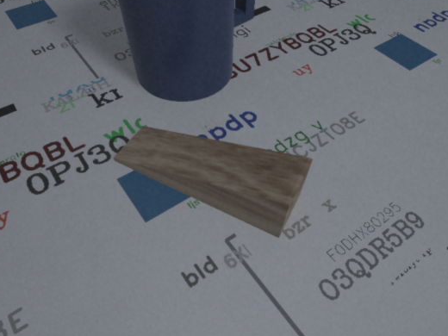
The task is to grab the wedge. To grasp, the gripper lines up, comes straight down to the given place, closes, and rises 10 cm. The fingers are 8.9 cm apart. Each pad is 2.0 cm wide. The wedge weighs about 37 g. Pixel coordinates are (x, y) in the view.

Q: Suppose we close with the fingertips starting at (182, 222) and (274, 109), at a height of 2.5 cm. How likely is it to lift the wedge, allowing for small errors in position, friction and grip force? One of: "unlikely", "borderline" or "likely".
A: borderline
